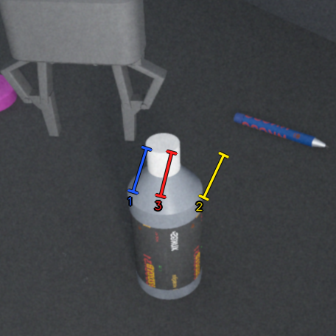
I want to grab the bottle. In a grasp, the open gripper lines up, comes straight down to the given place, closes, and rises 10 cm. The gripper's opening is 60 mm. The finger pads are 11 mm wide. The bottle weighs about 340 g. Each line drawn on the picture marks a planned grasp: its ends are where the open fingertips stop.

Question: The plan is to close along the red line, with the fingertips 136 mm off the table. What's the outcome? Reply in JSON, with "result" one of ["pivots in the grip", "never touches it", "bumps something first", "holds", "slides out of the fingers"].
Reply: {"result": "holds"}
